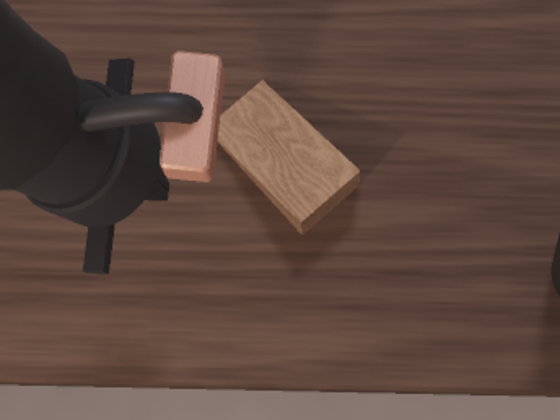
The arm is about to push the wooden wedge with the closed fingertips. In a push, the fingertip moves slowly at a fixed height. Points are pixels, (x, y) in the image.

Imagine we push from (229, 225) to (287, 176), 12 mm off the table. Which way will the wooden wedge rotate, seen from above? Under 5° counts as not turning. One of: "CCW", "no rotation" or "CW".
no rotation
